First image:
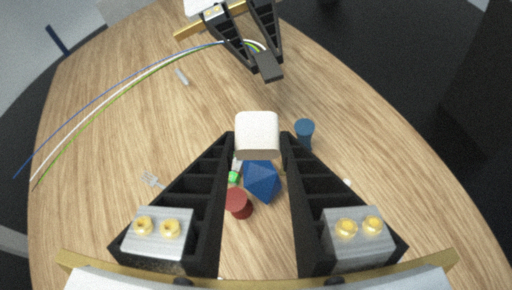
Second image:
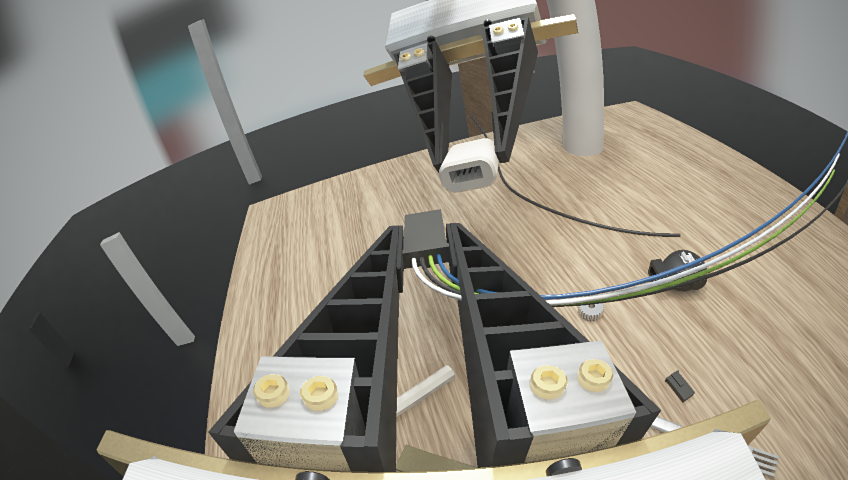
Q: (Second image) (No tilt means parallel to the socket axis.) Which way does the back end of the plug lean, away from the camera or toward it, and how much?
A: Toward the camera, 10 degrees.
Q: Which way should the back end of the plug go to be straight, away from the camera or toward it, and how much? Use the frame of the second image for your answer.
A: Away from the camera, 10 degrees.
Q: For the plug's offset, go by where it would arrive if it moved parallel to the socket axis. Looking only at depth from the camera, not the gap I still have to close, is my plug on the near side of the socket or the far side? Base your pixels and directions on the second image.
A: It's on the far side.
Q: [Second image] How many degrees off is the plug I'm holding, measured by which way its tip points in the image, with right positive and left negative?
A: -13°
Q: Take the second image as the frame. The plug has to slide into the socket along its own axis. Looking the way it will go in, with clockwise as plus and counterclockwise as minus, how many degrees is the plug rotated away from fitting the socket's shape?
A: +9°
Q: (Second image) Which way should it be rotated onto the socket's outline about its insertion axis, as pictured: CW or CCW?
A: CCW
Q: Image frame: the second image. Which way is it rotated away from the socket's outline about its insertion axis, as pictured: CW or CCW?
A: CW
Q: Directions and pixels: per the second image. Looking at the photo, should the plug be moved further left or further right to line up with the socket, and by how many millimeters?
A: Further right, 8.7 mm
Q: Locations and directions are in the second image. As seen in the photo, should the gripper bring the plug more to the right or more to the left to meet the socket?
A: It should bring it more to the right.
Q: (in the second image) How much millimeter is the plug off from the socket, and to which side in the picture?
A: 8.7 mm to the left
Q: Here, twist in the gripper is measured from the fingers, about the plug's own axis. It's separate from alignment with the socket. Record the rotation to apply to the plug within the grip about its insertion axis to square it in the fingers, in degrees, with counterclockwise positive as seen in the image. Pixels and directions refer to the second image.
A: -7°
